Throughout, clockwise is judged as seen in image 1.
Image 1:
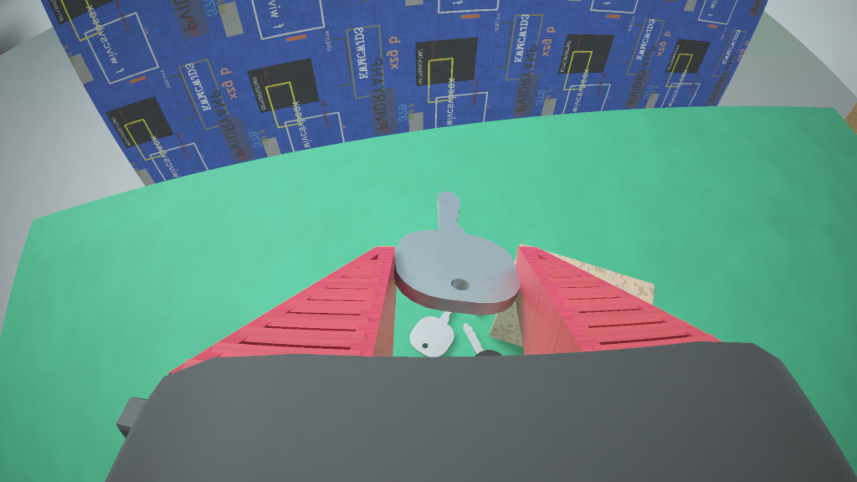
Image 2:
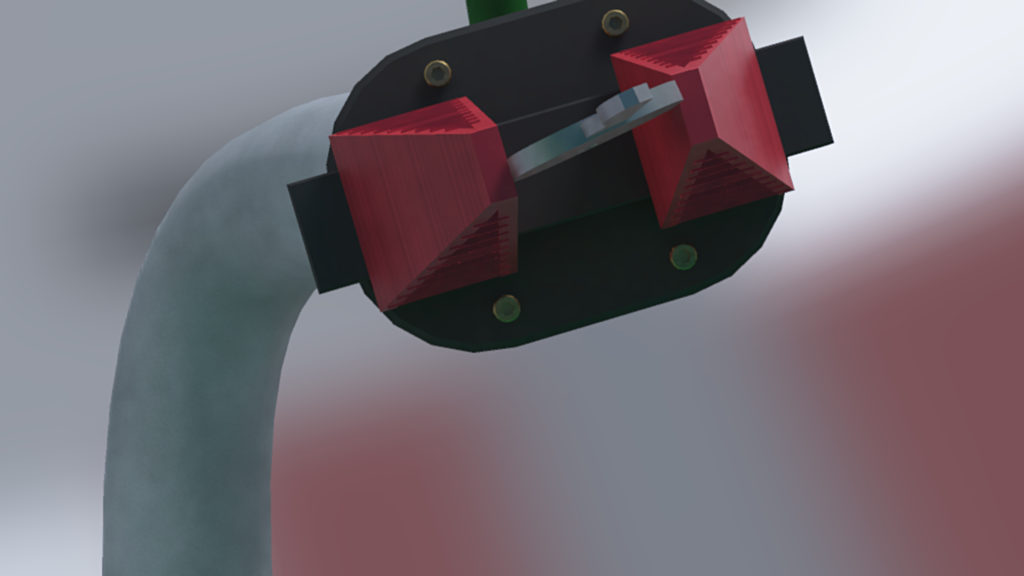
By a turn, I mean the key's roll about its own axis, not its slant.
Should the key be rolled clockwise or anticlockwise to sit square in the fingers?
anticlockwise
